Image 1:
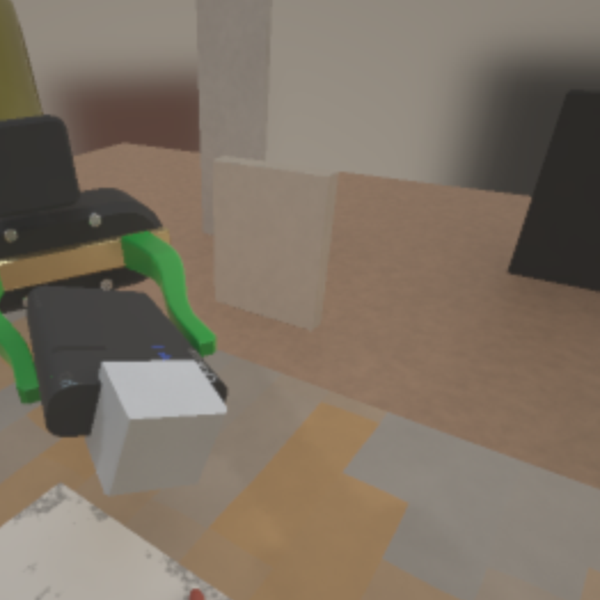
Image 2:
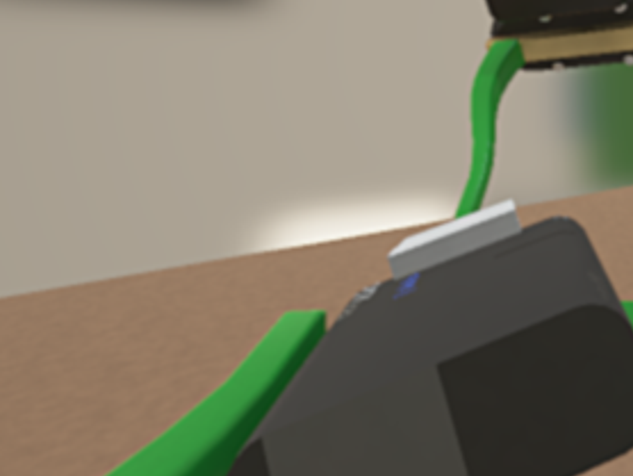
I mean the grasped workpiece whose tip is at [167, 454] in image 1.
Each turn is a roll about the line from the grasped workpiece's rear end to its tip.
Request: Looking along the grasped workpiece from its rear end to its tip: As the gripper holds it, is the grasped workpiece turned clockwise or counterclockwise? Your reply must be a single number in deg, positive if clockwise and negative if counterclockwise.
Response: -19
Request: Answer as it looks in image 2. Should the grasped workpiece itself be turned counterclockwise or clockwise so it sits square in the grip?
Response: clockwise
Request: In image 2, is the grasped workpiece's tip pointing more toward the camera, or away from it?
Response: away
